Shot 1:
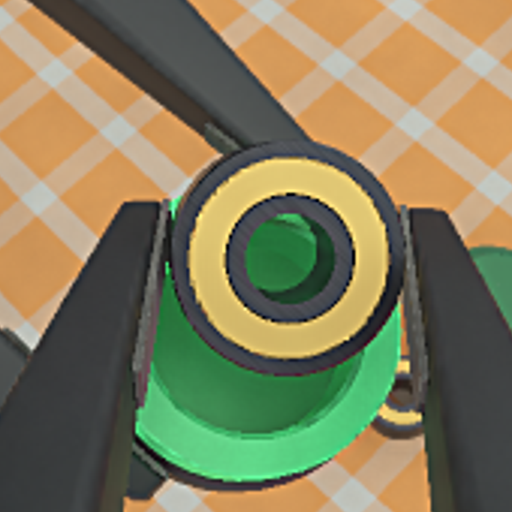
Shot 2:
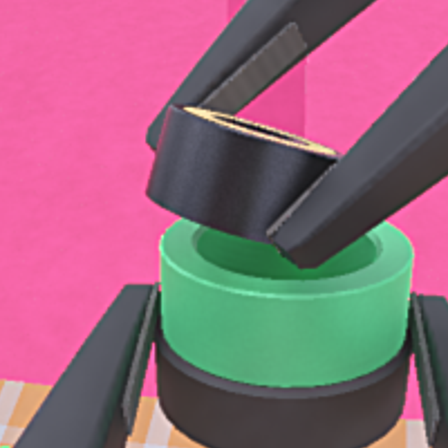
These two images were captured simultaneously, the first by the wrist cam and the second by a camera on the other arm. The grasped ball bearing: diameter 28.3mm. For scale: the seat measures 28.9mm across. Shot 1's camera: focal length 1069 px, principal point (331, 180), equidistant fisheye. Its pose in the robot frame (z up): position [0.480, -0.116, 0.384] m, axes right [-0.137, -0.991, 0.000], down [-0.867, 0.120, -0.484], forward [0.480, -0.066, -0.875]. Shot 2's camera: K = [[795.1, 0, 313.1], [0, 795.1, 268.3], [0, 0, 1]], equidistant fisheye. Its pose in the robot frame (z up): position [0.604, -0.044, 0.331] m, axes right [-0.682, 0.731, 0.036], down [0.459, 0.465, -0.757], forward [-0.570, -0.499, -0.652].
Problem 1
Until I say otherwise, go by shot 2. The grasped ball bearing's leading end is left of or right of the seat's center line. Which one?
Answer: left
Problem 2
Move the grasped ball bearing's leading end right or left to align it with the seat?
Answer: right
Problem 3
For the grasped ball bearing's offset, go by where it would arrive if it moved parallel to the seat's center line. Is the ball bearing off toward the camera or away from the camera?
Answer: toward the camera
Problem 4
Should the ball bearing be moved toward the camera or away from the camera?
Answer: away from the camera
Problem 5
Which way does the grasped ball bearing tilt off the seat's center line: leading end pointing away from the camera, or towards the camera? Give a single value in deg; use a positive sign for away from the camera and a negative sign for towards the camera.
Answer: -10
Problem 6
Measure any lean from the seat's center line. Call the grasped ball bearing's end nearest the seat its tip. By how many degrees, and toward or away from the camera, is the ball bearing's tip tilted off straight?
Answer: 10 degrees, toward the camera.
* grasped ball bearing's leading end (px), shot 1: (276, 250)
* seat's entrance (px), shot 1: (254, 325)
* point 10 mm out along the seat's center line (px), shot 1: (266, 312)
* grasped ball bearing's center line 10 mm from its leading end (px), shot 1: (286, 256)
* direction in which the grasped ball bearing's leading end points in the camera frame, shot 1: [-0.17, -0.01, 0.98]
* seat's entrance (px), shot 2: (287, 240)
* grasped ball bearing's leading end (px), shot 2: (234, 216)
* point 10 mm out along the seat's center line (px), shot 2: (289, 180)
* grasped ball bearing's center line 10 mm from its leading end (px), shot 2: (253, 153)
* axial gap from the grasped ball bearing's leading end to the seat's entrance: 5.4 mm
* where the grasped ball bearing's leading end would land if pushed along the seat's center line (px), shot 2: (233, 248)
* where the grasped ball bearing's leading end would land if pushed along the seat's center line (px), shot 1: (269, 259)
